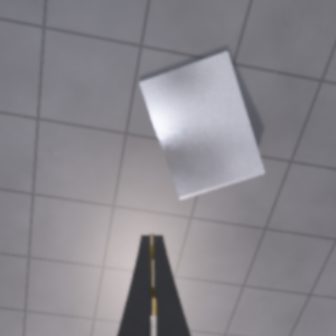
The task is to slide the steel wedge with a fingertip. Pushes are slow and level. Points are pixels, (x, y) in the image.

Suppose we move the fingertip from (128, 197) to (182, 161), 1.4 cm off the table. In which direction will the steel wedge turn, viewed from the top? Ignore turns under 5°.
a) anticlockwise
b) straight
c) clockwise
b
